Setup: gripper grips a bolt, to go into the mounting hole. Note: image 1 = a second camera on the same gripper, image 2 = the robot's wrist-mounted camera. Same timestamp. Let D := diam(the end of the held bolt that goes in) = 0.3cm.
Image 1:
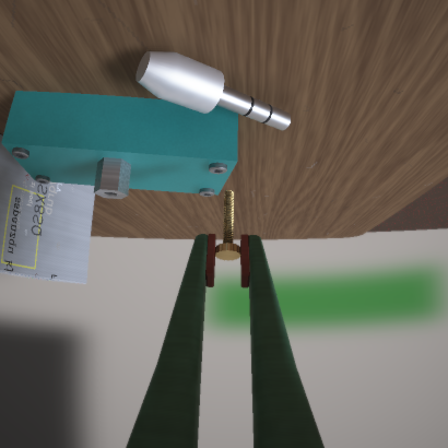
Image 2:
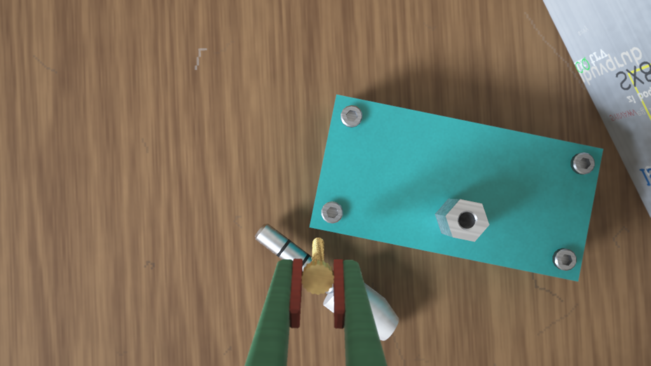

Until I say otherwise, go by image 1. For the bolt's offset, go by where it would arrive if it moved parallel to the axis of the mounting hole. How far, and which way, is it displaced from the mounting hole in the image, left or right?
37 mm right
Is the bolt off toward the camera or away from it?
toward
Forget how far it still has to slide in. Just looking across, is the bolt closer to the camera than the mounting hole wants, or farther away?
closer
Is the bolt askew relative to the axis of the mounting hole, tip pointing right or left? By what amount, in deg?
right, 3.0 degrees
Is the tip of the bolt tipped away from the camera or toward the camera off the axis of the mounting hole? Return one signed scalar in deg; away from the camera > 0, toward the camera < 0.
16.0
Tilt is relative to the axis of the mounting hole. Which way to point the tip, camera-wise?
Toward the camera.
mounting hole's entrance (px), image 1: (110,194)
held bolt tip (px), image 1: (229,192)
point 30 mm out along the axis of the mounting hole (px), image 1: (103,286)
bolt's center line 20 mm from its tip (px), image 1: (228,253)
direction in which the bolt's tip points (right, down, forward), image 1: [0.01, -0.81, 0.59]
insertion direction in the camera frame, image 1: [0.01, -0.94, 0.34]
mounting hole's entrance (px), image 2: (467,220)
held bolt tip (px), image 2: (318,242)
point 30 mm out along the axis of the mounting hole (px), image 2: (517,229)
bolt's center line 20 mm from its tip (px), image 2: (317,278)
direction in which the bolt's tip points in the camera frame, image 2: [-0.01, -0.26, 0.97]
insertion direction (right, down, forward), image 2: [-0.01, 0.02, 1.00]
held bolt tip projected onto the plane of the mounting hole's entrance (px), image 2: (318,242)
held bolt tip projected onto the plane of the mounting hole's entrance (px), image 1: (229,190)
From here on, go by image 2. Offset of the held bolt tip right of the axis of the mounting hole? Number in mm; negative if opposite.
-39
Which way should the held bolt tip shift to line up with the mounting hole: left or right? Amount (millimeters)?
right, 39 mm
